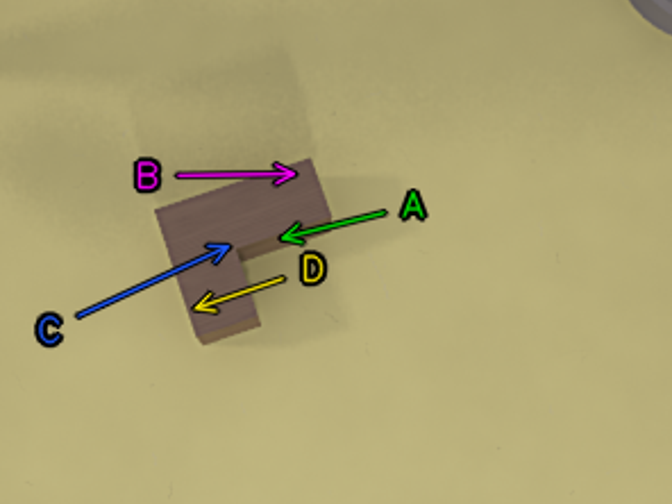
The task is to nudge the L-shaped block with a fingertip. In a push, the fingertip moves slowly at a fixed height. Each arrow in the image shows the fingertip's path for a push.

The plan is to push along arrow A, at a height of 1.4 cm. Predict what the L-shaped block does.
It slides along with almost no turn.
